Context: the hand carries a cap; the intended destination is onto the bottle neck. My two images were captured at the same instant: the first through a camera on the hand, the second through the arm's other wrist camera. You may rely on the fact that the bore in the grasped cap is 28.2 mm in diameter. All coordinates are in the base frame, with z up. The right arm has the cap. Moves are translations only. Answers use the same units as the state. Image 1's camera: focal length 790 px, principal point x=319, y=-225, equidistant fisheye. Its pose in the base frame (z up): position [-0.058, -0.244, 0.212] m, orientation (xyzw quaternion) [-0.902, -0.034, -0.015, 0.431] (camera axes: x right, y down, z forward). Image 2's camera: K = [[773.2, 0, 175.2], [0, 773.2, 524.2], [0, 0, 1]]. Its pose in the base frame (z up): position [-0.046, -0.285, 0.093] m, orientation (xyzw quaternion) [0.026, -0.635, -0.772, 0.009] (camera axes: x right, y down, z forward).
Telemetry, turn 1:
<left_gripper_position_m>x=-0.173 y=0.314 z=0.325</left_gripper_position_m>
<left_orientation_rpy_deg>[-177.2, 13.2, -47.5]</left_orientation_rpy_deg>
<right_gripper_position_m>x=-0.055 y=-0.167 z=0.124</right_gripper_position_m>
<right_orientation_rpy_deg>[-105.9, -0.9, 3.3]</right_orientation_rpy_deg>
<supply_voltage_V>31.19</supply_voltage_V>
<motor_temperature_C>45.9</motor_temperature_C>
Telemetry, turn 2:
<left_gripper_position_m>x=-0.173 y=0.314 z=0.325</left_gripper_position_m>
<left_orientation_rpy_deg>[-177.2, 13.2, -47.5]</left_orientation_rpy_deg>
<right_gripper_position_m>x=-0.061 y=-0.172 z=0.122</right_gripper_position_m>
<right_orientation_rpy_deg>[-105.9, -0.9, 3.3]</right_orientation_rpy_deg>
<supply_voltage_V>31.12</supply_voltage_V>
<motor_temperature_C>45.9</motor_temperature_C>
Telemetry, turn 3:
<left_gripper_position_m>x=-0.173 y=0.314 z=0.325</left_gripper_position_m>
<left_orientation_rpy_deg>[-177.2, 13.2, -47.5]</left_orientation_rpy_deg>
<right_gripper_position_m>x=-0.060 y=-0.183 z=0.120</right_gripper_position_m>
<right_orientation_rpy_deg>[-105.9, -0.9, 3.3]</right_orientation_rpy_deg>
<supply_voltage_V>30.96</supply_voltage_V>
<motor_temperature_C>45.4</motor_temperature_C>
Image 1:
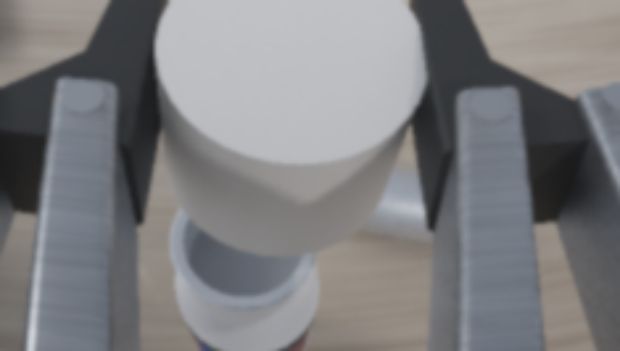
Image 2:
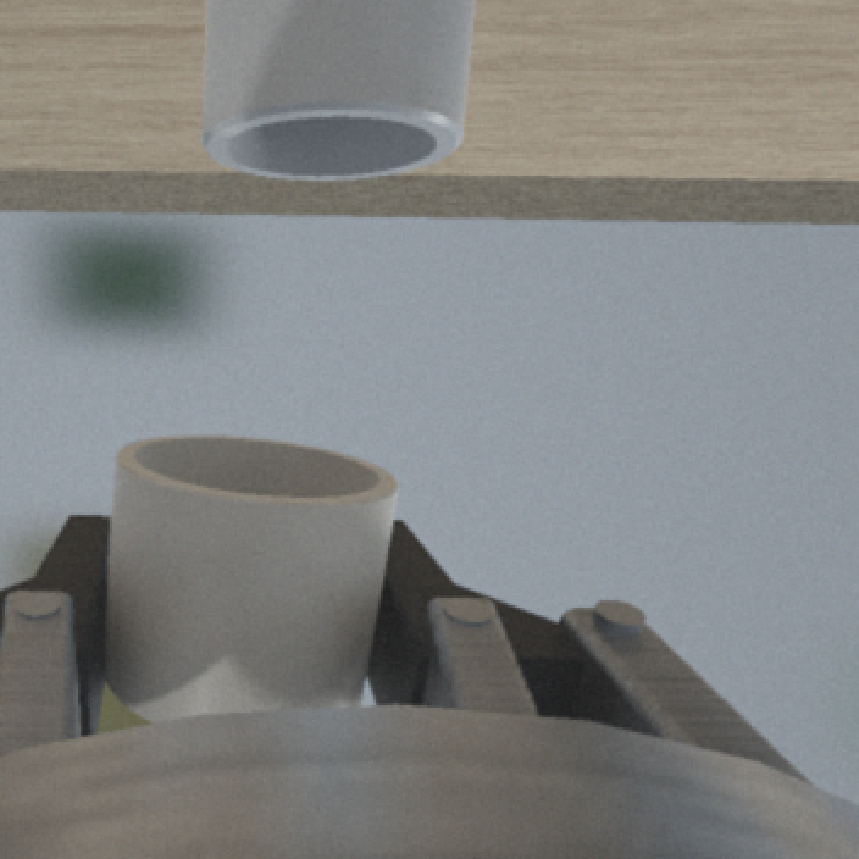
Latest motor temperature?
45.4 C

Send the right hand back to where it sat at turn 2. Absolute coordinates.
x=-0.061 y=-0.172 z=0.122

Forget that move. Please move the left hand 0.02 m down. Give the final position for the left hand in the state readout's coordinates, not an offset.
x=-0.173 y=0.314 z=0.305

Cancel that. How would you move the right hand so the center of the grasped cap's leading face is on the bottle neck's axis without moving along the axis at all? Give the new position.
x=-0.065 y=-0.186 z=0.120
